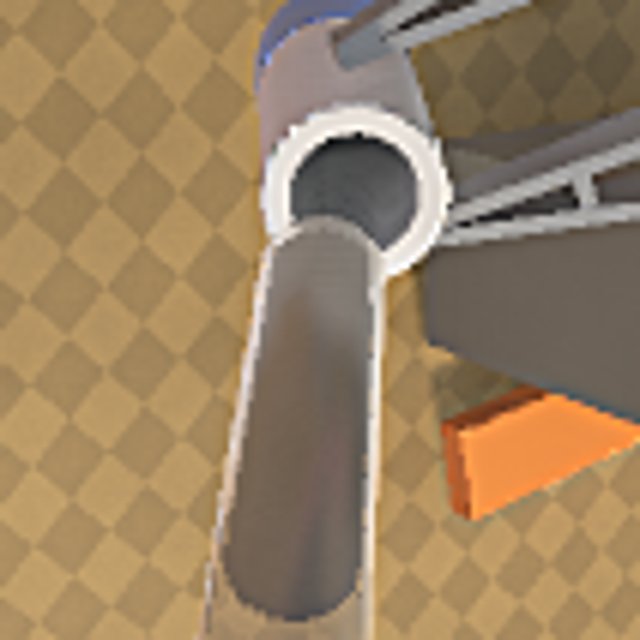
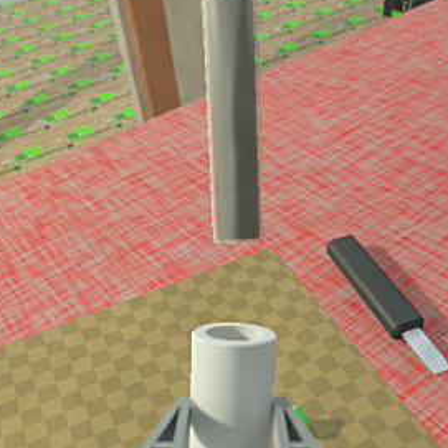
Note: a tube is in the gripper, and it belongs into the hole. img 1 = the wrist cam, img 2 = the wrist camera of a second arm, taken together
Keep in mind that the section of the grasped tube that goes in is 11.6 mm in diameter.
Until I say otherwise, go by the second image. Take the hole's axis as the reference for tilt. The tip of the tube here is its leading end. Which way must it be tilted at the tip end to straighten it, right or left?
left
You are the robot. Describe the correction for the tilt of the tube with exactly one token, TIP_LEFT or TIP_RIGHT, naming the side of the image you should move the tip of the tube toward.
TIP_LEFT
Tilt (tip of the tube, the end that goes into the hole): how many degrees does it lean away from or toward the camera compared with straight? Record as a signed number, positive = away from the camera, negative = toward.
-6.2°
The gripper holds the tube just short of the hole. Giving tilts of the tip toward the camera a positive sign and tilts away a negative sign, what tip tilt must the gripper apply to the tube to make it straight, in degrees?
-6.2°
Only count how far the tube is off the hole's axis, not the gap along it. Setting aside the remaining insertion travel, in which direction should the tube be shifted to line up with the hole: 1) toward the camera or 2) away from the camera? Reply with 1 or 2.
1
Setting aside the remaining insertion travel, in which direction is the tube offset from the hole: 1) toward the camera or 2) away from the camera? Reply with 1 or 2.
2
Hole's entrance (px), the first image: (354, 196)
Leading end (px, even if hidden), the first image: (322, 269)
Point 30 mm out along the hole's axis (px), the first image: (370, 293)
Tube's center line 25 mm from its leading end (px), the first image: (309, 395)
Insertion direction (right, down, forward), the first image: [0.01, -0.42, 0.91]
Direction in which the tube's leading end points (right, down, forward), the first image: [0.08, -0.51, 0.86]
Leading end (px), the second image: (239, 242)
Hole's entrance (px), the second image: (234, 332)
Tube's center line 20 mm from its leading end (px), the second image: (235, 152)
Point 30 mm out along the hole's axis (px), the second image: (239, 199)
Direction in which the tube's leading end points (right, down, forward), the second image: [0.04, 0.99, 0.14]
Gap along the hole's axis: 20.2 mm
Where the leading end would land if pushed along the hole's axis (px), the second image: (235, 328)
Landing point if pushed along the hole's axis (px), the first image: (316, 206)
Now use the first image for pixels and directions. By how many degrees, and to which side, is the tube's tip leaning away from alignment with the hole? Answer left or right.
5.3 degrees, right
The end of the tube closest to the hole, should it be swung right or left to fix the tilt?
It should be swung left.
